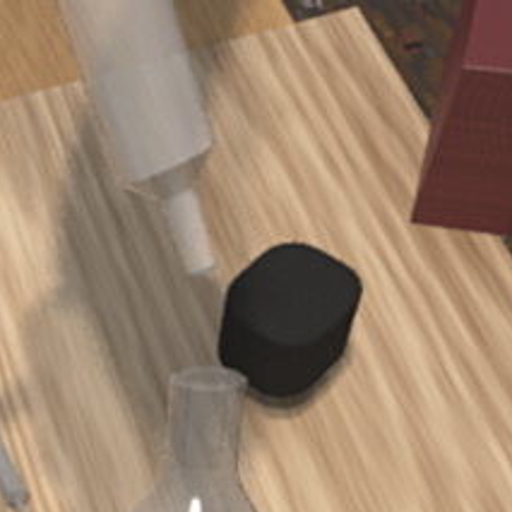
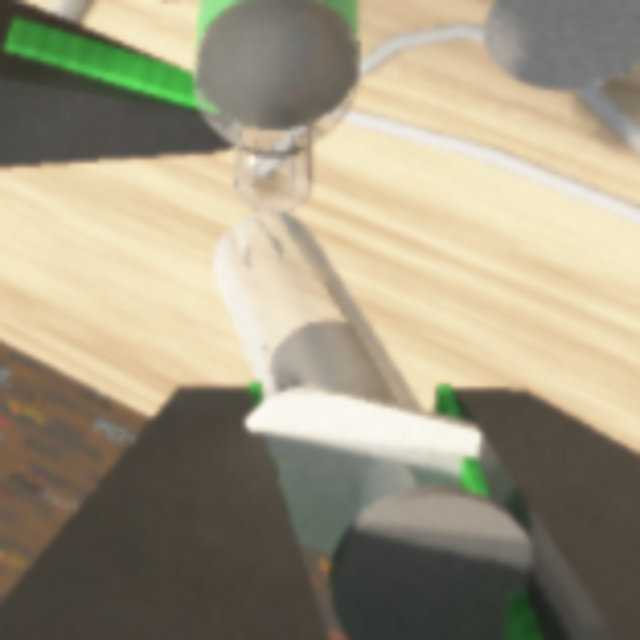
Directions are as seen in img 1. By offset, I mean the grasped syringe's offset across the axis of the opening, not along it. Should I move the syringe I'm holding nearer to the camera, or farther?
I should move it farther.

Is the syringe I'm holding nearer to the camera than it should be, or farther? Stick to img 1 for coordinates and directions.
It's nearer than it should be.

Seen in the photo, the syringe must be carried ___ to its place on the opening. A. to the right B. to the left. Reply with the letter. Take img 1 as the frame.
A

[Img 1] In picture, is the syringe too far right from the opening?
No

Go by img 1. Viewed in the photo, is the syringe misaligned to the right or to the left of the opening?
Left

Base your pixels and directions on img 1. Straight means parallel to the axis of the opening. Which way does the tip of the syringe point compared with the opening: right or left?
Right

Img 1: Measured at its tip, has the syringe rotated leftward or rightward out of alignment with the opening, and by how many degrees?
Rightward, 22°

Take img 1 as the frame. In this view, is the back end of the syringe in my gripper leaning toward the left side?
Yes
